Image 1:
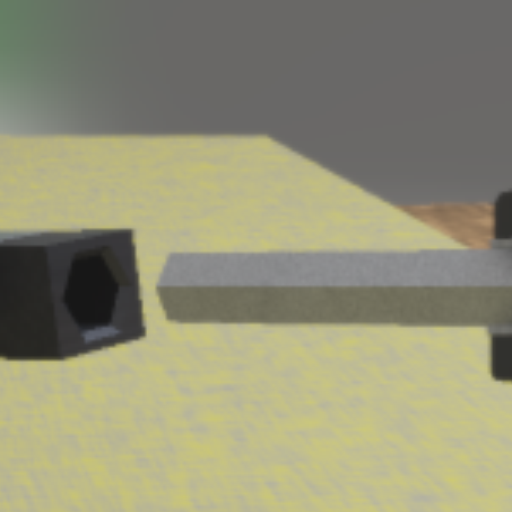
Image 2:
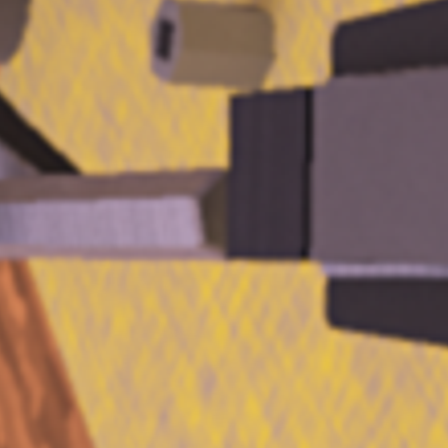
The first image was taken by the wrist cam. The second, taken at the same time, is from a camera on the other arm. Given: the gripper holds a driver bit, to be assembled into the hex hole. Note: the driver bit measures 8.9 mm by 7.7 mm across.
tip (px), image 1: (177, 288)
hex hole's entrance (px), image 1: (97, 293)
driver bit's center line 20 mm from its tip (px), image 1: (326, 288)
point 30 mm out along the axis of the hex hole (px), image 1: (318, 293)
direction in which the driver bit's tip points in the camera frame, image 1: [-0.89, -0.03, 0.45]
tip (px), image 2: (230, 214)
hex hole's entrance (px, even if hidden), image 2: (288, 180)
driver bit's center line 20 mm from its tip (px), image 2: (121, 216)
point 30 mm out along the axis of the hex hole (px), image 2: (118, 187)
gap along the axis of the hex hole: 9.1 mm
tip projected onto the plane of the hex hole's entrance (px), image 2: (286, 213)
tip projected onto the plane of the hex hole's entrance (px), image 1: (114, 288)

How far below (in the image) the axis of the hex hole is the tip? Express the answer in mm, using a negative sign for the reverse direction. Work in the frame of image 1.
-0.6

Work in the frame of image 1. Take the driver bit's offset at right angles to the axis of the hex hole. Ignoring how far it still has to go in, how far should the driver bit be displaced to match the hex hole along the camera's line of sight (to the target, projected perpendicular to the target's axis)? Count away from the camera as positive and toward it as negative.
-2.8 mm

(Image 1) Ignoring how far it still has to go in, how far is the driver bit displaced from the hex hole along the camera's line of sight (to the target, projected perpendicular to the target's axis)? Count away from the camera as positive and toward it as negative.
+2.8 mm

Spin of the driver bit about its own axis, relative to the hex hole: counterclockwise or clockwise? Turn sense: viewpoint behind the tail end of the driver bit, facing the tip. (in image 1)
clockwise

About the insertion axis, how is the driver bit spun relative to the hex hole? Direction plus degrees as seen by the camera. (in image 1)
CW 12°

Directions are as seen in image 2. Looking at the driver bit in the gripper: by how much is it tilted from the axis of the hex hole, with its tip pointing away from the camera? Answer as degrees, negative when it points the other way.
0
